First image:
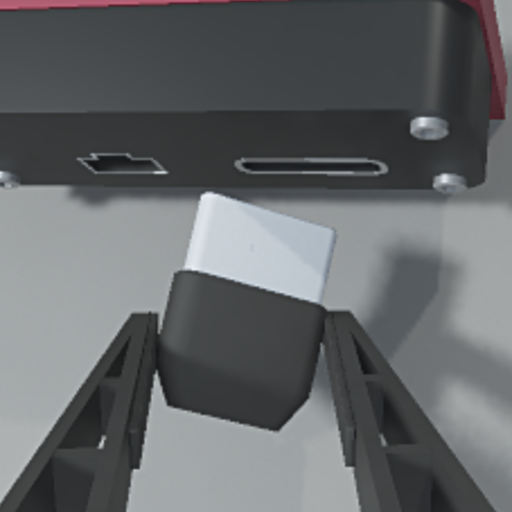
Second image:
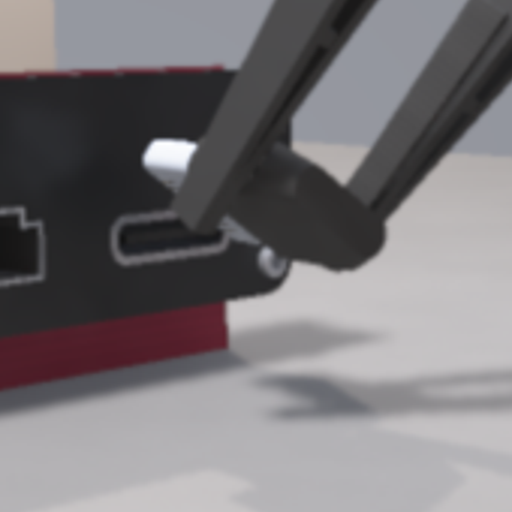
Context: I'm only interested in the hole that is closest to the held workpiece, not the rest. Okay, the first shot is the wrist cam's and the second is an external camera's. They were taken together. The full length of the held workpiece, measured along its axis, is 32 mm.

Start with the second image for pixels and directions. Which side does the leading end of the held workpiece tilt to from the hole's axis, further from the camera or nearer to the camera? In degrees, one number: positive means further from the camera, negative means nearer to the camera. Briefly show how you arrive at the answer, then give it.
Leading end at (198, 191)
30 mm back along its center line: (333, 211)
If it were straight, that would be at (358, 200)
The difference has a component of 21.6 px nearer to the camera
At about 5.15 px/mm, that's 21.6 / 5.15 = 4.2 mm
Its rear end leans asin(4.2 / 30) = 8° that way, so its leading end points further from the camera
=> 8

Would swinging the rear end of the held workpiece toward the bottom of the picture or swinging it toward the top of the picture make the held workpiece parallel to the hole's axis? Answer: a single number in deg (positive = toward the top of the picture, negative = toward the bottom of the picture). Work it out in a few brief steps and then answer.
Leading end at (198, 191)
30 mm back along its center line: (333, 211)
If it were straight, that would be at (358, 200)
The difference has a component of 13.2 px toward the bottom of the picture
At about 7.75 px/mm, that's 13.2 / 7.75 = 1.7 mm
Its rear end leans asin(1.7 / 30) = 3° that way, so its leading end points toward the top of the picture
=> 3

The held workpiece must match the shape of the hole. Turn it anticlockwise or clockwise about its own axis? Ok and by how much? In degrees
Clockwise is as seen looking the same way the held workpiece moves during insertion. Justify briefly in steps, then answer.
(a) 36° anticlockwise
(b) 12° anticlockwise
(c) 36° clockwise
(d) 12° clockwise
Across its leading end, its midline runs from (190, 204) to (206, 177)
Matched to the hole, that would run from (198, 207) to (198, 175)
So it's rolled about 36° clockwise
=> a

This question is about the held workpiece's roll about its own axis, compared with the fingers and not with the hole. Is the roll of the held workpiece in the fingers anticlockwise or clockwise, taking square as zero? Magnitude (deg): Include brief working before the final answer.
Across its leading end, its midline runs from (190, 204) to (206, 177)
Square in the fingers, that would run from (194, 206) to (202, 175)
So it's rolled about 19° clockwise
=> clockwise, 19°

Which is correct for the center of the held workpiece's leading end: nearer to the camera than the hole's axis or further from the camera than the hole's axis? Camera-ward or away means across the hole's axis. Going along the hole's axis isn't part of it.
nearer

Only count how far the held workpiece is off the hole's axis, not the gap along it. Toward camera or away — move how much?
4.5 mm away from the camera.
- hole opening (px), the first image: (310, 166)
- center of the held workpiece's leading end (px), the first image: (270, 212)
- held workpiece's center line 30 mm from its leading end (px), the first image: (225, 407)
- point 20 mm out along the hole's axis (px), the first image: (299, 291)
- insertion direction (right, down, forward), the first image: [0.10, -0.98, 0.17]
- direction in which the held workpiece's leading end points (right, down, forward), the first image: [0.22, -0.97, 0.09]
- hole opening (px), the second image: (172, 234)
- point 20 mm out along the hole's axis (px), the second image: (268, 243)
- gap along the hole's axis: 9.7 mm
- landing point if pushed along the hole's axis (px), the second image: (153, 188)
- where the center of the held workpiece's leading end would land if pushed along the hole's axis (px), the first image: (276, 151)

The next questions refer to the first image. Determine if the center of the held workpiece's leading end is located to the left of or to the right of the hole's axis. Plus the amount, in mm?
left, 5.4 mm
